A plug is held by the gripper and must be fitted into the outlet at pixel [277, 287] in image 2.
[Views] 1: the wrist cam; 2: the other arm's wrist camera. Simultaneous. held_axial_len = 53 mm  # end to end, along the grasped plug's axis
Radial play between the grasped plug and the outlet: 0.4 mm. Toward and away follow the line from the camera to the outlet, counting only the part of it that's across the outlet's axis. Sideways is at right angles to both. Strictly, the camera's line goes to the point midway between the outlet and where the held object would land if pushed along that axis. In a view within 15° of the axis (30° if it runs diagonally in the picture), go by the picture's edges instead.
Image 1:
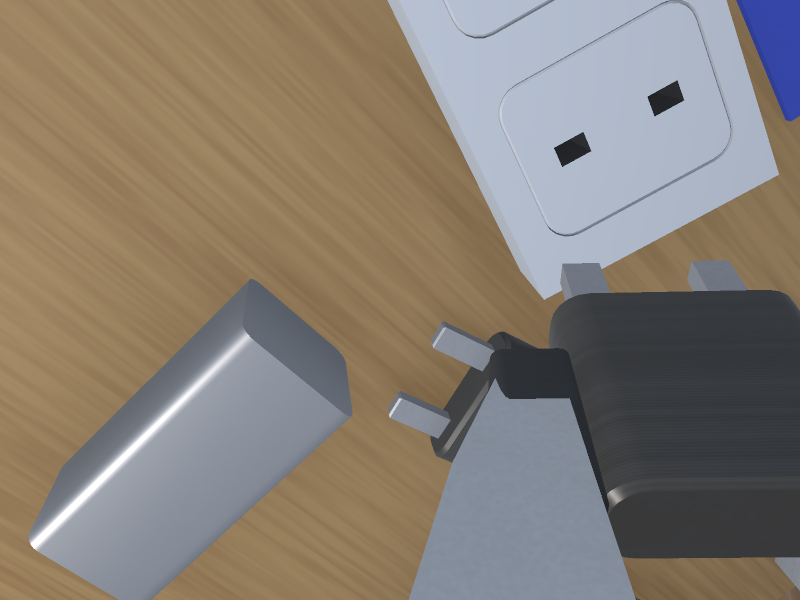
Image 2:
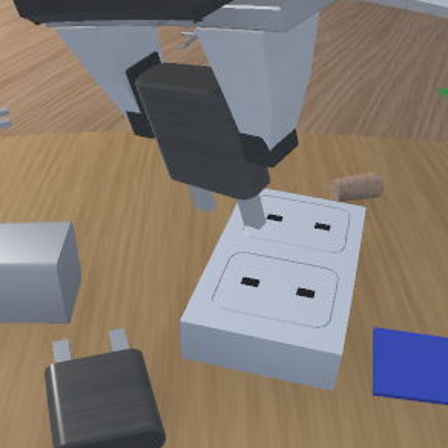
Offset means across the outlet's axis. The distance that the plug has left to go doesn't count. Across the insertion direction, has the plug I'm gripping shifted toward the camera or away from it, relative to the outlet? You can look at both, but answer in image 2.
It has shifted toward the camera.

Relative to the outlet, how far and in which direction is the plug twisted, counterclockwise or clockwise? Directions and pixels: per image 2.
It's twisted 25.1° clockwise.

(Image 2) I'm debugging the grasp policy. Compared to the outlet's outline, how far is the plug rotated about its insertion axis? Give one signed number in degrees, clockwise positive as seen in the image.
25.1°

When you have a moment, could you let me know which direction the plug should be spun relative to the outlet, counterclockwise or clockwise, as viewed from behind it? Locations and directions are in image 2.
Counterclockwise

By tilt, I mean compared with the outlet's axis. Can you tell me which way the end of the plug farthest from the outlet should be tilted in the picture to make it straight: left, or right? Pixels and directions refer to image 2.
Right

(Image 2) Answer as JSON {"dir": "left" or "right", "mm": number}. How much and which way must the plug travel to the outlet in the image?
{"dir": "right", "mm": 19.0}

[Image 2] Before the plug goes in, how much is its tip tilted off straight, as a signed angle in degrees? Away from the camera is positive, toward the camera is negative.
+5.6°

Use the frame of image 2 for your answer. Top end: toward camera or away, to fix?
away
